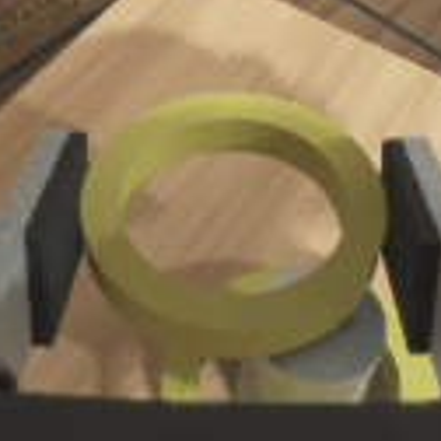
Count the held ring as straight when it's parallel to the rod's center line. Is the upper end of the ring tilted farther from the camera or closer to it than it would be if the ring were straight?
farther

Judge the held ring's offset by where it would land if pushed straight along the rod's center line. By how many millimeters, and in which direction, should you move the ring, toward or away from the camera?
9.7 mm toward the camera

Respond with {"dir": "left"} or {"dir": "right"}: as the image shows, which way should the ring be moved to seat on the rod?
{"dir": "right"}

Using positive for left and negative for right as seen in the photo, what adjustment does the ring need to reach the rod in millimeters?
-13.2 mm

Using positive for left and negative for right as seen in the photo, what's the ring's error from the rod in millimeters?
+13.2 mm

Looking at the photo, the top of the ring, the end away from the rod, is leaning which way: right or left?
left
